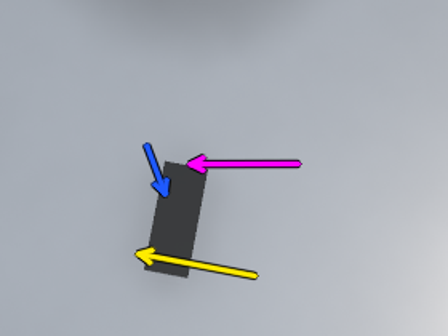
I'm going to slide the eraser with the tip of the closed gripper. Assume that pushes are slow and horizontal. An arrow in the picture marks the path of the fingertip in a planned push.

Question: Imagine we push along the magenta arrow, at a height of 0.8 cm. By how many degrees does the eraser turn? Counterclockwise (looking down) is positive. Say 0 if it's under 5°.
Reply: 22
